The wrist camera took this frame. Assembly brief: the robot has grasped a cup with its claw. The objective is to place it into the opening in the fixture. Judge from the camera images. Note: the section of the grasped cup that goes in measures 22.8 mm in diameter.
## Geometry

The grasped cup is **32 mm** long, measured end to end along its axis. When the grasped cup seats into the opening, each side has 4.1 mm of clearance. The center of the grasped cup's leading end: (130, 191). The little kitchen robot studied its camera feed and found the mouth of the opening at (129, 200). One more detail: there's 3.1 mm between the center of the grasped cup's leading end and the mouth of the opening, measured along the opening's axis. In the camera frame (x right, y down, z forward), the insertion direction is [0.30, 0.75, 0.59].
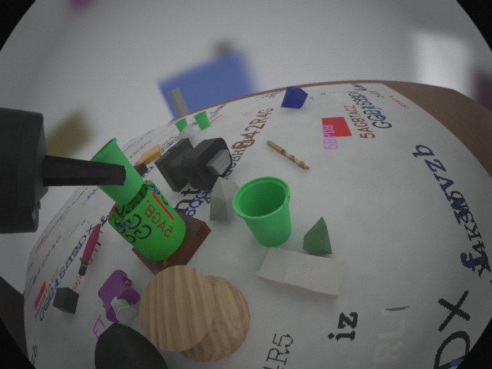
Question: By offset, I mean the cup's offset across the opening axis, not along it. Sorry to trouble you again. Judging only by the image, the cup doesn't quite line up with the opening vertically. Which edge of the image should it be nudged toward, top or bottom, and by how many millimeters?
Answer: Bottom, 4.3 mm
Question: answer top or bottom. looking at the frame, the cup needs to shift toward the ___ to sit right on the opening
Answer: bottom
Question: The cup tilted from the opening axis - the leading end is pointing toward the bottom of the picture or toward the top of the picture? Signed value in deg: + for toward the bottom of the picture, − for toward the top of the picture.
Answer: -6.5
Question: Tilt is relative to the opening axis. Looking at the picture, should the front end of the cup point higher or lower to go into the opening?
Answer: lower
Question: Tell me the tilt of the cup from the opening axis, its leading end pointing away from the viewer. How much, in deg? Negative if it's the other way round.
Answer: 2.3
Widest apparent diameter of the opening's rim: 48 px
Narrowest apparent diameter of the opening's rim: 17 px
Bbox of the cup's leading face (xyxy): [118, 177, 142, 205]
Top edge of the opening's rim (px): (146, 184)
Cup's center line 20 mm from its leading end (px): (109, 168)
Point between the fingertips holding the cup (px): (116, 176)
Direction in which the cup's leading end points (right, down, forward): [0.34, 0.66, 0.67]
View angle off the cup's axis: 70.0°
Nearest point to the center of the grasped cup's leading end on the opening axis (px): (126, 197)
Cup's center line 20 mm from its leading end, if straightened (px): (111, 166)
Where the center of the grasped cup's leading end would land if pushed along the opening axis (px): (133, 194)
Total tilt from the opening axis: 6.9°
